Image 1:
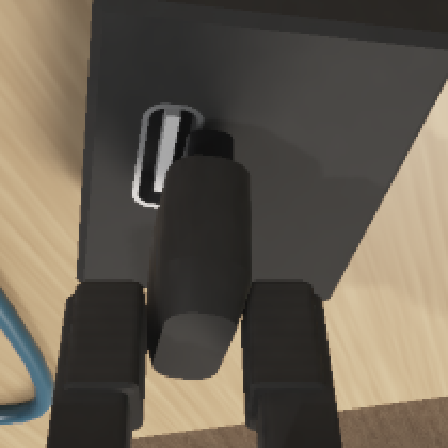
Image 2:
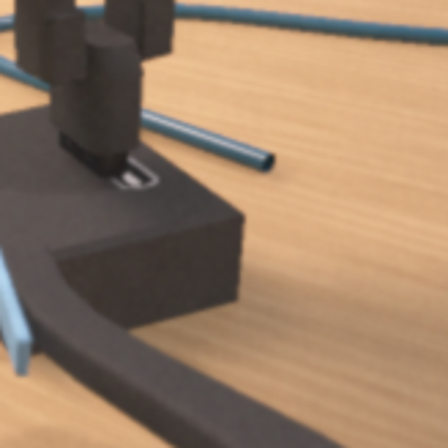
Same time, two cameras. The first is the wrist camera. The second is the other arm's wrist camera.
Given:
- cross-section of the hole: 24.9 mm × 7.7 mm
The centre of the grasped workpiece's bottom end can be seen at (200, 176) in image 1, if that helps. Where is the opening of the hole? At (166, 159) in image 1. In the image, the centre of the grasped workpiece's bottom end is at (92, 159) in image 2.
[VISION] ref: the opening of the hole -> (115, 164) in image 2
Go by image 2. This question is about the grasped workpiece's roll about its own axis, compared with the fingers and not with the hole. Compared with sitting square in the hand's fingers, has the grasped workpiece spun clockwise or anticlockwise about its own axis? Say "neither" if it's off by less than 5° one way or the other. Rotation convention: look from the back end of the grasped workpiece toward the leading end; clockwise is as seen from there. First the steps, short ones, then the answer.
Across its leading end, its midline runs from (77, 161) to (106, 156)
Square in the fingers, that would run from (79, 162) to (105, 155)
So it's rolled about 9° clockwise
Answer: Clockwise

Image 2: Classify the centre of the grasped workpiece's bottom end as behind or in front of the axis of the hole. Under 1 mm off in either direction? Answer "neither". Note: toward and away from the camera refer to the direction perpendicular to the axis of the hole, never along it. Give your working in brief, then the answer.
Image 2: leading end at (92, 159), hole at (115, 164)
Image 1: leading end at (200, 176), hole at (166, 159)
Let g be the gap along the axis, d the offset away from image 2's camera, and s the offset to the right in image 2
s ≈ -5.3 mm
In image 2 it looks 1.2 mm out along the axis: 0.91 g + 0.42 d = 1.2
In image 1 it looks 5.7 mm across the axis (right is positive): -0.56 d - 0.83 s = 5.7
Solving: g = 2.4 mm, d = -2.3 mm
Answer: In front

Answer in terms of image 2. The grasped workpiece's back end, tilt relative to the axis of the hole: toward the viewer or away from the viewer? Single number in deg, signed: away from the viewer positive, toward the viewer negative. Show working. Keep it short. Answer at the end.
If it were straight, the grasped workpiece would be seen about 65° from end-on
It's seen about 68° from end-on
Its back end leans 68 - 65 = 3° away from the viewer, so its leading end points toward the viewer
Answer: 3
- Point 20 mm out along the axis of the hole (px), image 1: (162, 265)
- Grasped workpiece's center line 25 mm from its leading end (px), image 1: (193, 318)
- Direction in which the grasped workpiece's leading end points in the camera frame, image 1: [0.04, -0.72, 0.69]
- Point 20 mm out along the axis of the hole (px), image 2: (117, 82)
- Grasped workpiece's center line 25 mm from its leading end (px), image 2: (96, 52)
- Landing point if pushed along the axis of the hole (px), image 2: (92, 168)
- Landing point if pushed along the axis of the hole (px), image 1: (200, 164)
